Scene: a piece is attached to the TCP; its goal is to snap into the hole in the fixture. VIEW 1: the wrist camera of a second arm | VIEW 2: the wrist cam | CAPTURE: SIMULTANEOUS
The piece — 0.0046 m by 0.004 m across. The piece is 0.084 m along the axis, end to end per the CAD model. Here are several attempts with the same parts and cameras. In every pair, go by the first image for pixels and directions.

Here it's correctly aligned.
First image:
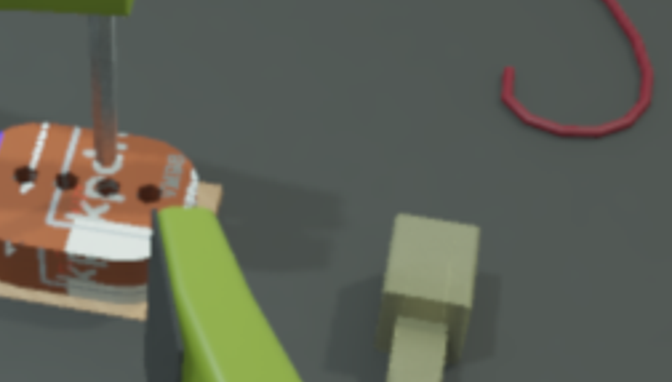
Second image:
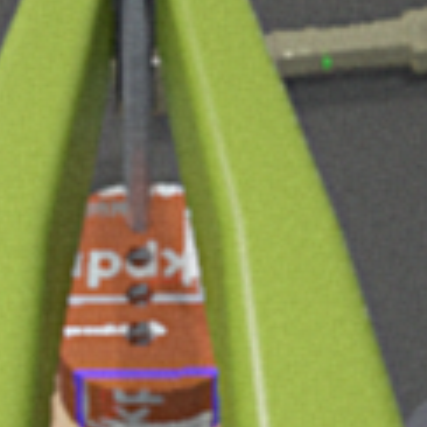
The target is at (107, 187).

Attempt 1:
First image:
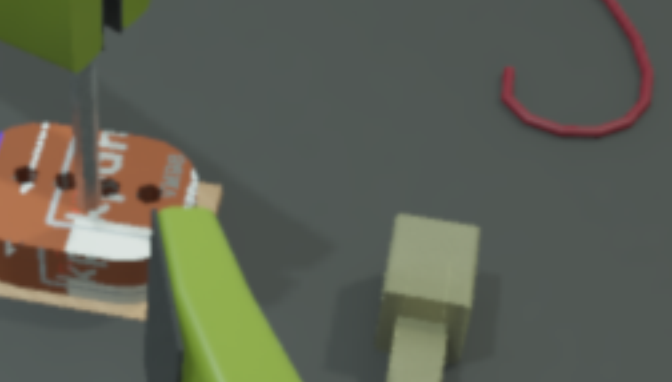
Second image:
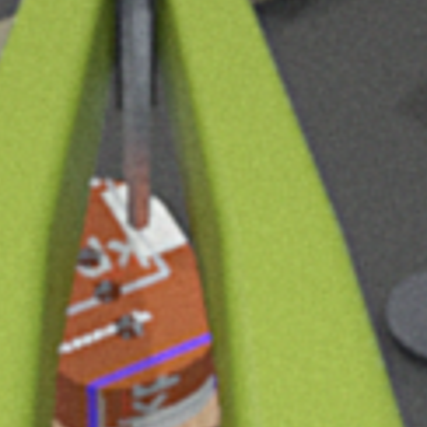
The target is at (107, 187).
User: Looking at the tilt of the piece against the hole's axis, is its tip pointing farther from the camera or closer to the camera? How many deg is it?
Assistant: 0.0 deg
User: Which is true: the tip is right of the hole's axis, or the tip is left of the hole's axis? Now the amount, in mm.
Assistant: Left, 3.5 mm
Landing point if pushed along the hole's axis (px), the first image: (90, 222)

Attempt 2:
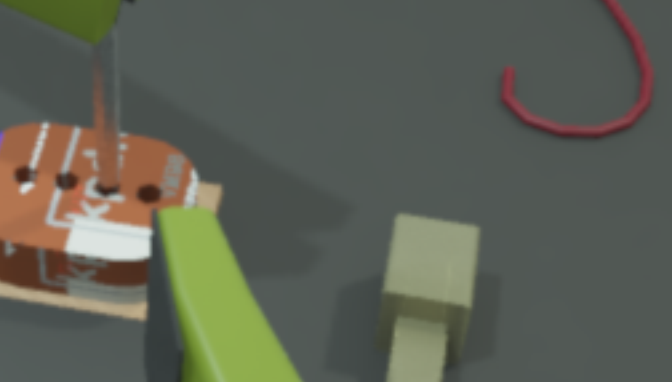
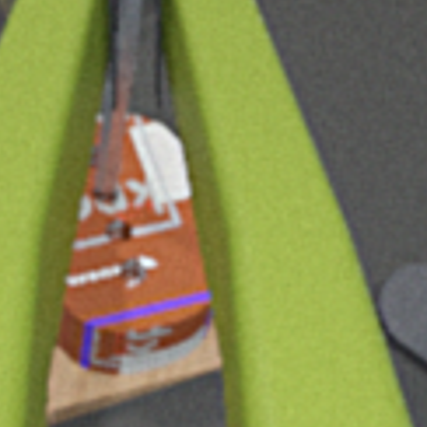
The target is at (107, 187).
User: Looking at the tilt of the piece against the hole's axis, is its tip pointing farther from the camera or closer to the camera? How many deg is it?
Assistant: Closer, 0.1 deg
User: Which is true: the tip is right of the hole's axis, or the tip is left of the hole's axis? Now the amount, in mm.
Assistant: Right, 0.4 mm
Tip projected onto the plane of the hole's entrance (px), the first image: (109, 187)

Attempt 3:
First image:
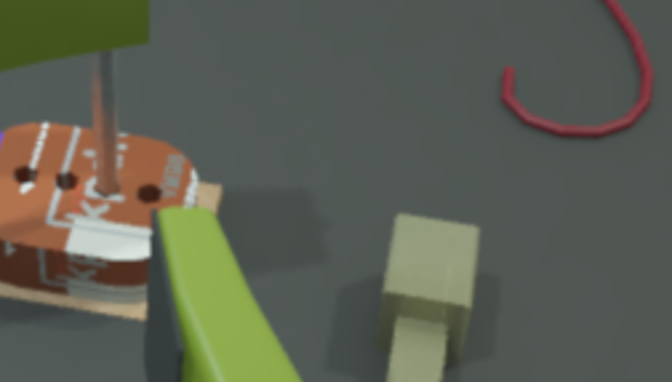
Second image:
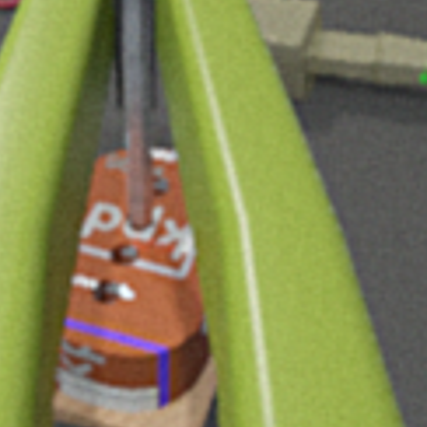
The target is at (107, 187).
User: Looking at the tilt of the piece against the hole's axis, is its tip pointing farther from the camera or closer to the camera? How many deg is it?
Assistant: Farther, 0.1 deg
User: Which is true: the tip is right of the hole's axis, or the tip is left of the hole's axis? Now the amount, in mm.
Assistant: Right, 0.1 mm
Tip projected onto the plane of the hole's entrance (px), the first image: (108, 187)
